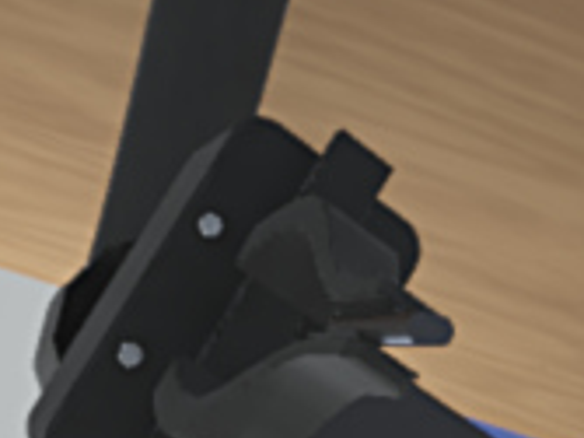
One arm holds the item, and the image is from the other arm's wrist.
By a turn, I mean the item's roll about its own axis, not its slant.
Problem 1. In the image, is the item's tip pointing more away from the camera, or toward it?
toward
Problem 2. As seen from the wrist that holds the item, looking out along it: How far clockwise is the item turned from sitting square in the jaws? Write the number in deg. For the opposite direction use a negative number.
27
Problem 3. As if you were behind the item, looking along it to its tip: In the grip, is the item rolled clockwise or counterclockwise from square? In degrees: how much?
clockwise, 27 deg
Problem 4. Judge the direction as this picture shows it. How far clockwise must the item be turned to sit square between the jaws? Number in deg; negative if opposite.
27
